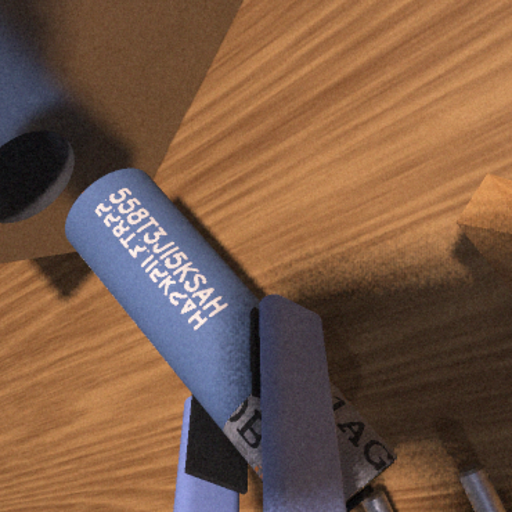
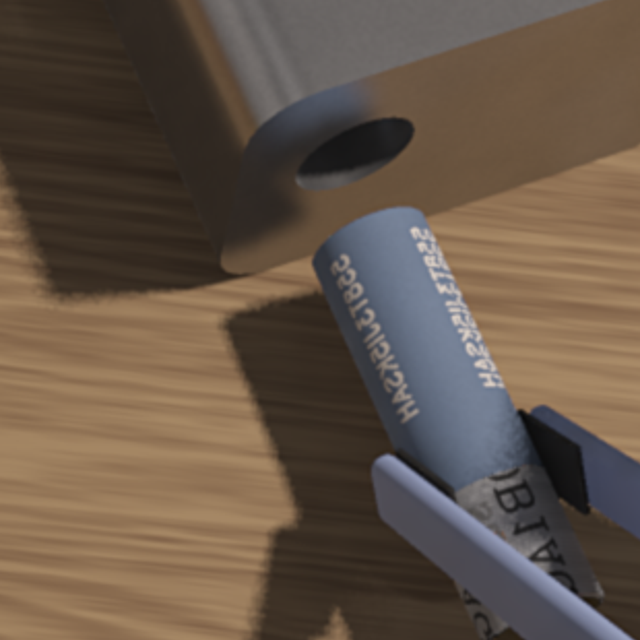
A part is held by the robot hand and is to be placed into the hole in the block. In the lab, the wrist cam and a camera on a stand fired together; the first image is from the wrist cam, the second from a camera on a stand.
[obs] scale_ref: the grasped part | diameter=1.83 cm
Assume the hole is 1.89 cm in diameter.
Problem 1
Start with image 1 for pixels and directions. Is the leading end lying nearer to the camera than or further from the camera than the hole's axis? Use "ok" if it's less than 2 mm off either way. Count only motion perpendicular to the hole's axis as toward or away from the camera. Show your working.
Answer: Image 1: leading end at [108, 208], hole at [26, 179]
Image 2: leading end at [367, 239], hole at [355, 154]
Let g be the gap along the axis, d the offset away from image 1's camera, and s the offset to the right in image 1
s ≈ 7.2 mm
In image 1 it looks 12.2 mm out along the axis: 0.79 g + 0.61 d - 0.02 s = 12.2
In image 2 it looks -3.9 mm across the axis (right is positive): -0.85 d + 0.52 s = -3.9
Solving: g = 8.7 mm, d = 9.0 mm
So: further

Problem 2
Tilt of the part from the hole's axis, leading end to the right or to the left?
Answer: right

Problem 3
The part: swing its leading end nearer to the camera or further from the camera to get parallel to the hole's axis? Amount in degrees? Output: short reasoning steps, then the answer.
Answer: If it were straight, the part would be seen about 58° from end-on
It's seen about 57° from end-on
Its tail end leans 58 - 57 = 1° nearer to the camera, so its leading end points further from the camera
So: nearer, 1 degree
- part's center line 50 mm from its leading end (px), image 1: [290, 422]
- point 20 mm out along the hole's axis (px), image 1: [98, 260]
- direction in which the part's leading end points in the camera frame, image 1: [-0.63, -0.74, 0.24]
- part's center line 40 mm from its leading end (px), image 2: [473, 470]
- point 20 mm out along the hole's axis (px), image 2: [410, 269]
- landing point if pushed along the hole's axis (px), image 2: [344, 191]
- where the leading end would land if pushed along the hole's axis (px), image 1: [79, 176]
